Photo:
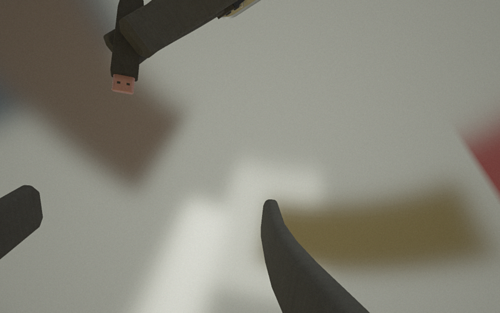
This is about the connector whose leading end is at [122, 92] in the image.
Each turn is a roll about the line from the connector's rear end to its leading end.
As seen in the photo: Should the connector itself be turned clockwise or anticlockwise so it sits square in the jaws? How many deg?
clockwise, 25.7°

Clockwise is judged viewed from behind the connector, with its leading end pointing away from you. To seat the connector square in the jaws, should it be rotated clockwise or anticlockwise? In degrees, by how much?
anticlockwise, 25.7°

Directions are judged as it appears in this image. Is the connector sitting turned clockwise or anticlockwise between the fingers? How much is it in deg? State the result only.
anticlockwise, 25.7°

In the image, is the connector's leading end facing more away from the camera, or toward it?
toward

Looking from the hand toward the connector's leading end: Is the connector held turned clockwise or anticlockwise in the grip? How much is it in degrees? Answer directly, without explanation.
clockwise, 25.7°
